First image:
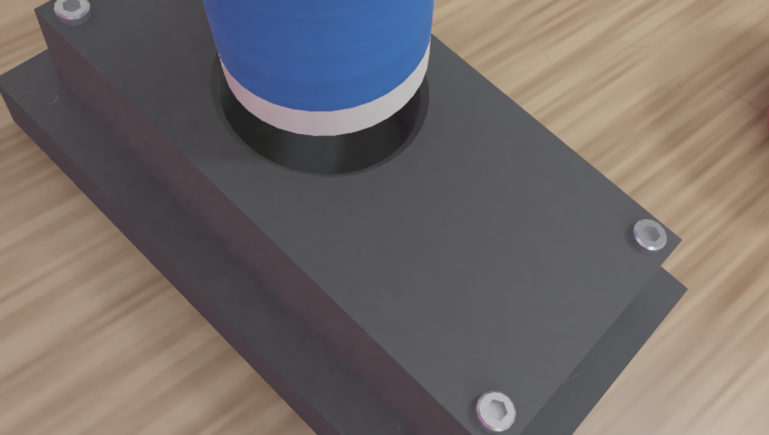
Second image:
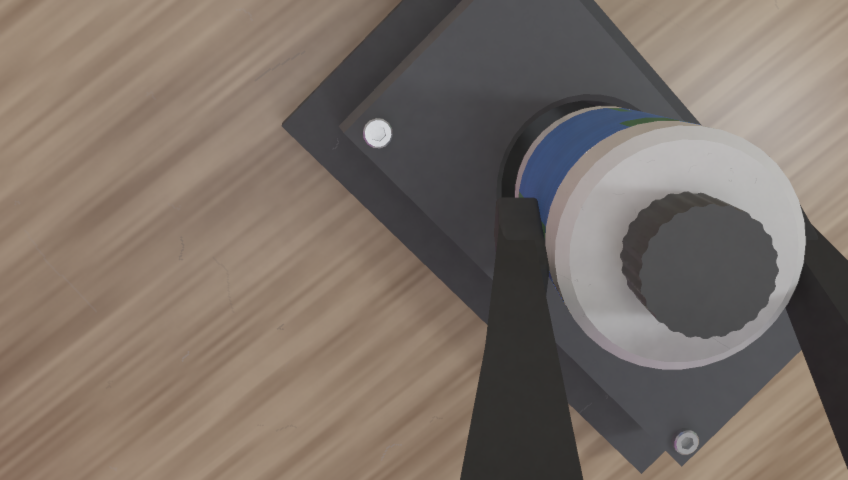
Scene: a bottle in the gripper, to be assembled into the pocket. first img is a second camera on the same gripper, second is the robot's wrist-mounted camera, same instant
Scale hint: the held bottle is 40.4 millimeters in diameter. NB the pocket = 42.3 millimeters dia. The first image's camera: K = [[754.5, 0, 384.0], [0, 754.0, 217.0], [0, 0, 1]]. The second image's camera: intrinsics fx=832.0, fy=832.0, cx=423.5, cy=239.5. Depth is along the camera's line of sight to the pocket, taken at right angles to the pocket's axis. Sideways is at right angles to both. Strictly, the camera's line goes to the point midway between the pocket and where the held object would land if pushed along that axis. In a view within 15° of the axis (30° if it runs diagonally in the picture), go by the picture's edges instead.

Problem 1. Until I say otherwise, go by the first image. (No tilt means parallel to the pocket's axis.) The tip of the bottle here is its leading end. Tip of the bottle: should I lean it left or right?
Left.
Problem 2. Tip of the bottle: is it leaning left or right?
Right.
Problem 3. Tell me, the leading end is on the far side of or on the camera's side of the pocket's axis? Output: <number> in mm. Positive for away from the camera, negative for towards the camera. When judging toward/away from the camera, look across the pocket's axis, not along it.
0.1
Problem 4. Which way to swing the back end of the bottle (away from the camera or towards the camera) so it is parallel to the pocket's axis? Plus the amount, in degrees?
away, 1°
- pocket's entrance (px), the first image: [322, 83]
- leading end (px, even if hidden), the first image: [326, 55]
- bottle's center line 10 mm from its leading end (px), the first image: [323, 21]
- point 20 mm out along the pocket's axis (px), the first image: [331, 16]
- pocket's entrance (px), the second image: [586, 188]
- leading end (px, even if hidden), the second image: [600, 192]
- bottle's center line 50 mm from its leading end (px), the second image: [658, 235]
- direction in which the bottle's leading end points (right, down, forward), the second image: [0.00, -0.21, 0.98]
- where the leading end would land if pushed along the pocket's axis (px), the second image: [587, 187]
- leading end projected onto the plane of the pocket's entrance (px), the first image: [322, 83]
